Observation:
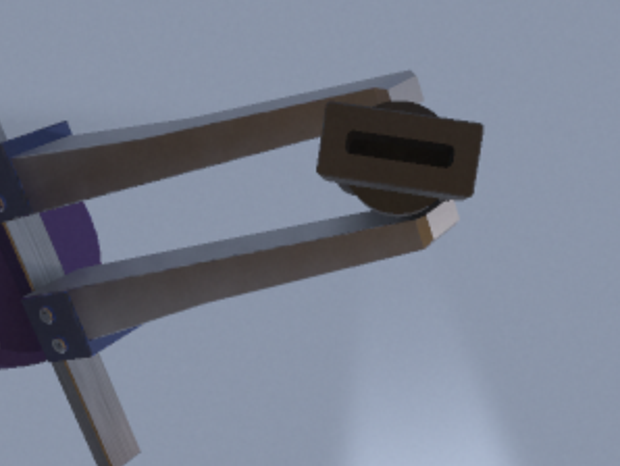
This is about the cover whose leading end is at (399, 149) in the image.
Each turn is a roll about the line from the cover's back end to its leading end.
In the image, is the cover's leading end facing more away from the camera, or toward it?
toward
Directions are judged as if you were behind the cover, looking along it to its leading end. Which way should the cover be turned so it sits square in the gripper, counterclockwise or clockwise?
clockwise
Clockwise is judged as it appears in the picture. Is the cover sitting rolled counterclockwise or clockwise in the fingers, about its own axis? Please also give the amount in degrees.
clockwise, 27°
